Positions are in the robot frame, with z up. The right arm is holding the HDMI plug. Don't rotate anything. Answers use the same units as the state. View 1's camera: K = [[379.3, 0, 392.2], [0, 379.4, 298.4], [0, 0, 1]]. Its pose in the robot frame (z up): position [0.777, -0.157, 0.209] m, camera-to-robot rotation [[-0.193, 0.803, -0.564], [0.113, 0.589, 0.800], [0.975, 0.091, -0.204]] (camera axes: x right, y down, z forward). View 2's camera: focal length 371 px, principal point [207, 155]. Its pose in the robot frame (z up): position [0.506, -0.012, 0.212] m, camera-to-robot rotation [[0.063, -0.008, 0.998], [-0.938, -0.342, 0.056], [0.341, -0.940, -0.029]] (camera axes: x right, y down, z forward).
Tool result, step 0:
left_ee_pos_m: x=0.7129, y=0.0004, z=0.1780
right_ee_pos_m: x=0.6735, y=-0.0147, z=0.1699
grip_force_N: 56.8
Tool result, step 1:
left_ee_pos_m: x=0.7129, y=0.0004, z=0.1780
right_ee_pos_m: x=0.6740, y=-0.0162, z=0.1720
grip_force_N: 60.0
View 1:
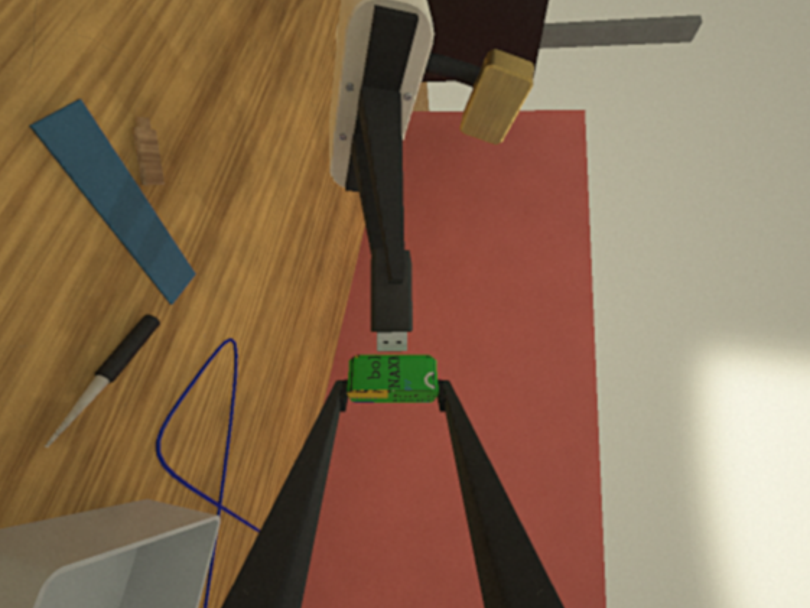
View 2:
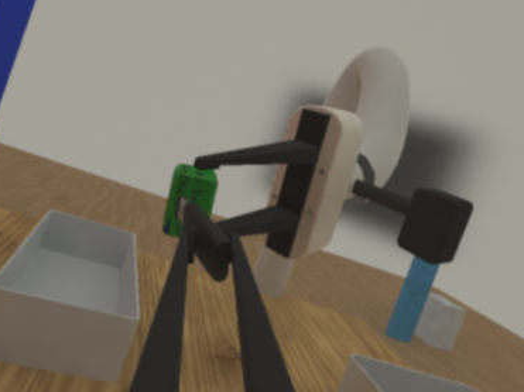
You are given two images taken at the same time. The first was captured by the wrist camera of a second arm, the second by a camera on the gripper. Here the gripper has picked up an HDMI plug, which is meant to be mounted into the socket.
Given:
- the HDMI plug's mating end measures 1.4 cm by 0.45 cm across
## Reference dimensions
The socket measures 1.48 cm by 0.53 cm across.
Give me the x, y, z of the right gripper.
x=0.6740, y=-0.0162, z=0.1720

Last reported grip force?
60.0 N

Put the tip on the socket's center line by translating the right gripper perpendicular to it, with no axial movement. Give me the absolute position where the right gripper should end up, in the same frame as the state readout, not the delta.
x=0.6739, y=-0.0144, z=0.1711

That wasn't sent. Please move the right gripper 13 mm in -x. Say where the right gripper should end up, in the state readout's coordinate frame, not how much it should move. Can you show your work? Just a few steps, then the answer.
Now at x=0.6740, y=-0.0162, z=0.1720
Move by x=-0.0130, y=0.0000, z=0.0000
x: 0.6740 - 0.0130 = 0.6610
y: -0.0162 + 0.0000 = -0.0162
z: 0.1720 + 0.0000 = 0.1720
=> x=0.6610, y=-0.0162, z=0.1720
